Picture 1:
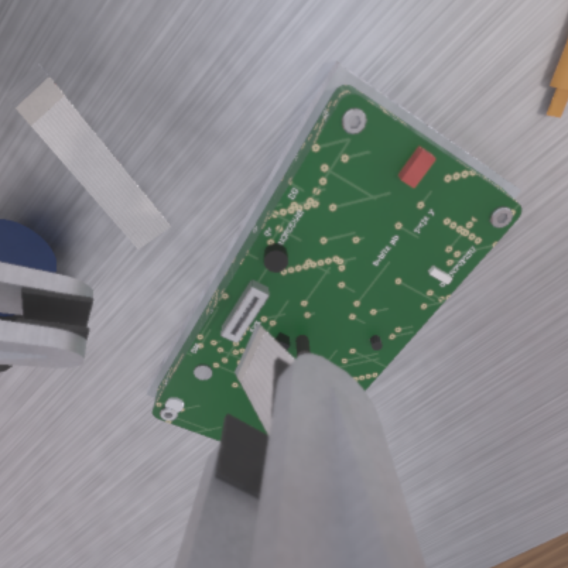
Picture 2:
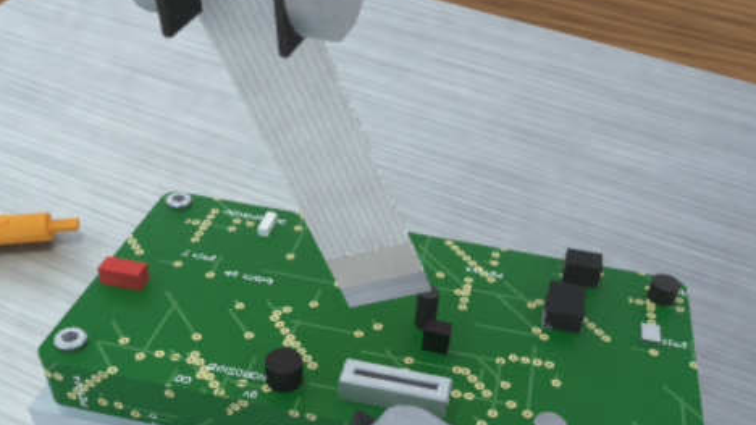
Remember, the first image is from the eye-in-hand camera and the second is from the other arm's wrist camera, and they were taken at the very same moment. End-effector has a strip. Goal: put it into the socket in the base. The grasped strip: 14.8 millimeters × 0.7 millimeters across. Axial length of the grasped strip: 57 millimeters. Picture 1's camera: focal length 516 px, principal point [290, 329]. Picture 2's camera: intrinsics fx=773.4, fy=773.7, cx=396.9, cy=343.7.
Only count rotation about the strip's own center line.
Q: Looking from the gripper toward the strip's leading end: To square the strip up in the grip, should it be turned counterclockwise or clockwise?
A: clockwise
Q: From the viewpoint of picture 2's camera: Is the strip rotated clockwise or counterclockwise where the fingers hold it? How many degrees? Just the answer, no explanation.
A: 8 degrees counterclockwise
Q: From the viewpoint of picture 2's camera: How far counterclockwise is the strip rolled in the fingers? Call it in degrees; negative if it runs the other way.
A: 8
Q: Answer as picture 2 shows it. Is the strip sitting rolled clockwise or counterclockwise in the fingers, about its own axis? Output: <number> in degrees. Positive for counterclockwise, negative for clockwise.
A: 8
